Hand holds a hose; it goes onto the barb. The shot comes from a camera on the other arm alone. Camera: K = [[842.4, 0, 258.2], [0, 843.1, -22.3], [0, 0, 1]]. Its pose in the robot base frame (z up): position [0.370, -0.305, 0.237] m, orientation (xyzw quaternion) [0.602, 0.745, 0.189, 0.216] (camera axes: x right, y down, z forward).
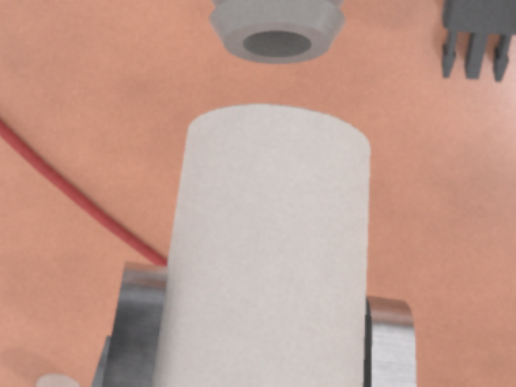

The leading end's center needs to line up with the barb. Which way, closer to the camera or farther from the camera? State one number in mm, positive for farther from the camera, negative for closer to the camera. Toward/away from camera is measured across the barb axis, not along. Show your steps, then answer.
Leading end at [278, 140], barb at [277, 44]
Gap along the axis ≈ 11.1 mm
Pushed straight on, it lands at [278, 59]
Its miss has a component of 14.6 px farther from the camera
Scale that way ≈ 2.89 px/mm
Offset = 14.6 / 2.89 = 5.1 mm
So: -5.1
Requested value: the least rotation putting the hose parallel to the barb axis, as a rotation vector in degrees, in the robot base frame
[-5, 4, 2]
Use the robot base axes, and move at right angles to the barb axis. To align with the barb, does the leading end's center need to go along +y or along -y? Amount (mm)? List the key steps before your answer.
Move right ≈ -0.3 mm, along [-0.19, 0.98, -0.07]
Move farther from the camera ≈ -5.1 mm, along [0.86, 0.13, -0.50]
y: -0.3 × 0.98 + -5.1 × 0.13 = -1.0 mm
So: 1.0 mm -y
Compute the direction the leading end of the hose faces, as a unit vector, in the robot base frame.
[-0.41, -0.06, -0.91]
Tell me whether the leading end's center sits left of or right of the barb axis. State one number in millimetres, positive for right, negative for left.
+0.3
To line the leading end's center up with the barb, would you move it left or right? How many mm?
0.3 mm left
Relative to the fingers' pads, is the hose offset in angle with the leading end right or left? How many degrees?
0 degrees
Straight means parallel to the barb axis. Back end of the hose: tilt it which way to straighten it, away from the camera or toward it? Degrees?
Away from the camera, 5°
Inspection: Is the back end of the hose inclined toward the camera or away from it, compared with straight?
The back end is inclined 5° toward the camera.
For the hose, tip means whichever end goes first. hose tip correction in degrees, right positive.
-5
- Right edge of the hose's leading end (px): [369, 148]
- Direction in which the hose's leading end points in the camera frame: [0.10, -0.84, 0.53]
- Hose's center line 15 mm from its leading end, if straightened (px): [277, 263]
